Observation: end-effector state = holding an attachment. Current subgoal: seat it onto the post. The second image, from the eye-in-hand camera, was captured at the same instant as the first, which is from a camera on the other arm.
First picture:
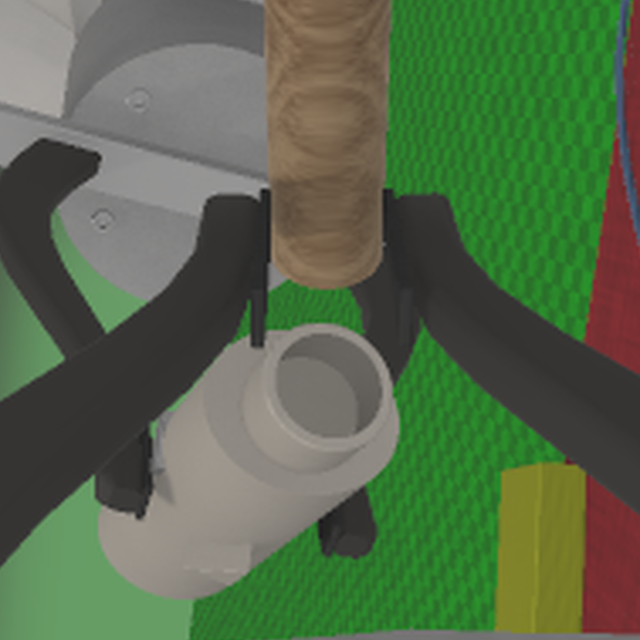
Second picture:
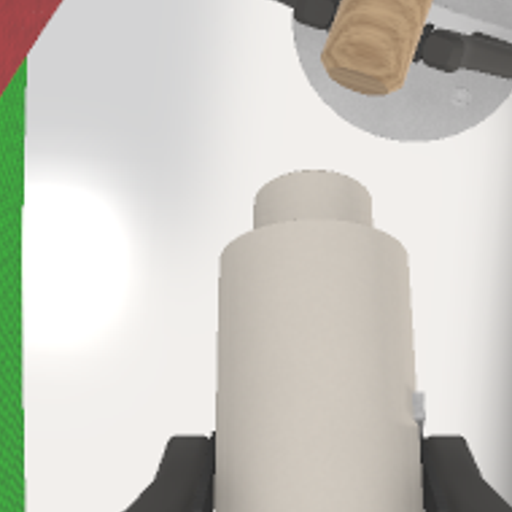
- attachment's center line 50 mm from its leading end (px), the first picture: (216, 495)

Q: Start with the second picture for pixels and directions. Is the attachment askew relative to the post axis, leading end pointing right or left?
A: left
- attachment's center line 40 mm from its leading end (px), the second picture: (318, 474)
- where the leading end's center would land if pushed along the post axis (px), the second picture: (354, 87)
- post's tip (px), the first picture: (326, 261)
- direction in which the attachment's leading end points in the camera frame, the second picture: [-0.02, -0.88, 0.48]
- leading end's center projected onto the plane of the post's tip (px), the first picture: (330, 277)
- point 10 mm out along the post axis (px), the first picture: (326, 323)
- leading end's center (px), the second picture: (312, 202)
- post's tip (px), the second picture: (357, 81)
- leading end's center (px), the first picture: (329, 385)

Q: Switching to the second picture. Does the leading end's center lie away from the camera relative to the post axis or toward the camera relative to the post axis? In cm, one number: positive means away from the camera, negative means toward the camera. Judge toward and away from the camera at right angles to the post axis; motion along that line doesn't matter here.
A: +0.3

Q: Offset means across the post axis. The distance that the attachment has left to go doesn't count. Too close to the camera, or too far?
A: Too far.

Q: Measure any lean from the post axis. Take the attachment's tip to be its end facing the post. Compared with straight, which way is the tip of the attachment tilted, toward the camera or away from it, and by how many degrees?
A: Away from the camera, 23°
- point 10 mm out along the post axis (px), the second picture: (334, 146)
